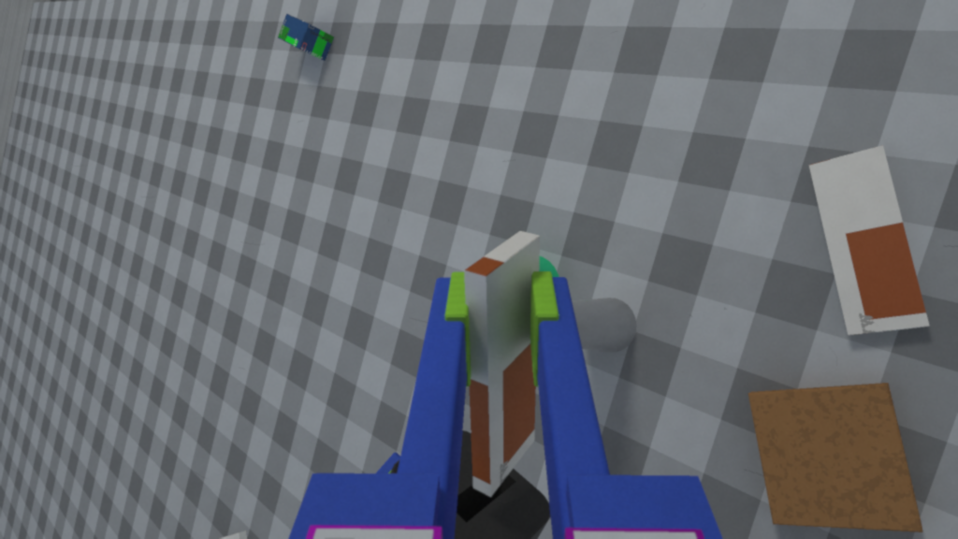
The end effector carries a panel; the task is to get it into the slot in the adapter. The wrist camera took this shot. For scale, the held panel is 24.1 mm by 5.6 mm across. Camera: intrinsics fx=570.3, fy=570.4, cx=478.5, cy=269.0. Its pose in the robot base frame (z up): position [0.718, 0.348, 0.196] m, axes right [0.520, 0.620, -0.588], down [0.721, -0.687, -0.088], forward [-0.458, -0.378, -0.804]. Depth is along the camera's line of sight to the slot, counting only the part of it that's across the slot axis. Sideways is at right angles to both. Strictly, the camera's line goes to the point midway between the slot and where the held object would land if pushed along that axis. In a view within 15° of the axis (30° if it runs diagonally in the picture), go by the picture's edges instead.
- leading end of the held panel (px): (505, 463)
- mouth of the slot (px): (483, 492)
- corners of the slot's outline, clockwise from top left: (446, 503), (497, 465), (516, 481), (466, 522)
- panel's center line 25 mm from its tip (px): (504, 394)
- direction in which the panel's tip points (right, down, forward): [0.02, 0.89, 0.46]
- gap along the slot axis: 12 mm
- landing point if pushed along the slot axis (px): (489, 494)
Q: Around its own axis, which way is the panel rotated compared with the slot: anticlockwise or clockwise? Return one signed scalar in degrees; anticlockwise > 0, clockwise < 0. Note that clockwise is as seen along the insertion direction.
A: 5
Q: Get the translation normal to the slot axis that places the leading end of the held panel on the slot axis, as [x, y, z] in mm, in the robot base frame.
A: [-1.3, -0.6, 1.3]
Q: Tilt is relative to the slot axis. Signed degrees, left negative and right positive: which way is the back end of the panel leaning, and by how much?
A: -19°
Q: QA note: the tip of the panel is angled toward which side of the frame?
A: Right
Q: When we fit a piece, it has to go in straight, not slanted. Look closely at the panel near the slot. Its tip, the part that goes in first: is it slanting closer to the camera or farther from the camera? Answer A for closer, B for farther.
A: B
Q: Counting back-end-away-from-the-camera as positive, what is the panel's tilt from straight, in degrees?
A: -12 degrees
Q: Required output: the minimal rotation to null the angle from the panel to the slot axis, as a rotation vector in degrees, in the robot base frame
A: [-18, -3, -13]
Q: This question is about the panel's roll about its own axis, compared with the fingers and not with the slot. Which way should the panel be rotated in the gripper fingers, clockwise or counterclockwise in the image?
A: Counterclockwise
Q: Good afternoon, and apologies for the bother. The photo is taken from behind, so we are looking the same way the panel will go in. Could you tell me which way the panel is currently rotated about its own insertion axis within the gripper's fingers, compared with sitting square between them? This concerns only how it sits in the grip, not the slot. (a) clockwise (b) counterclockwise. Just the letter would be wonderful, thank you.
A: a
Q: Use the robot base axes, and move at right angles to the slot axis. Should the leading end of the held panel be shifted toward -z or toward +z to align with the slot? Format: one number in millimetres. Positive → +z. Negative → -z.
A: 1
